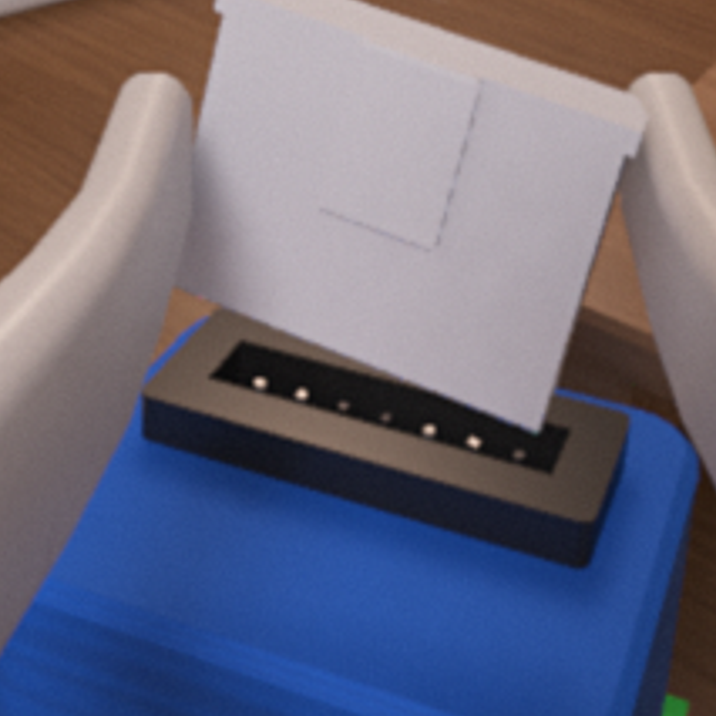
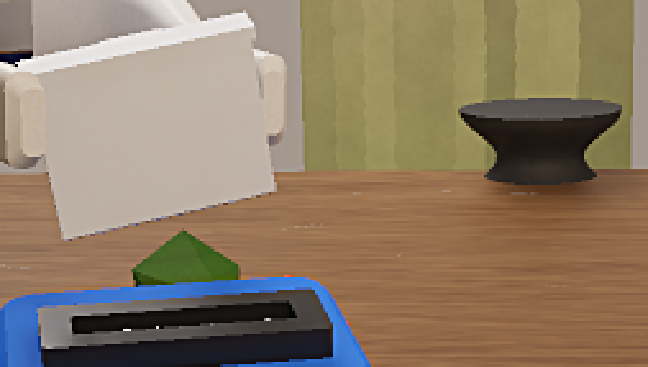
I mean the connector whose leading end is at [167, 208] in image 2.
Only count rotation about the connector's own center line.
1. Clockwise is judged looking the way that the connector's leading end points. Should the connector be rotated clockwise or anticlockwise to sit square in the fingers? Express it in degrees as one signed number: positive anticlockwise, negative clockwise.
17
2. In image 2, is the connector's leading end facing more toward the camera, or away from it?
away
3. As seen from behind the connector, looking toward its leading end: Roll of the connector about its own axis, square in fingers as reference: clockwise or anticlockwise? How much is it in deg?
17 degrees clockwise
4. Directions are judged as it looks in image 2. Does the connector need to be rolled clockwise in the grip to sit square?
no
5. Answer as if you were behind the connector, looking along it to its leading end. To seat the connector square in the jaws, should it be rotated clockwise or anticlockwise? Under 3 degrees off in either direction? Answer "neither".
anticlockwise
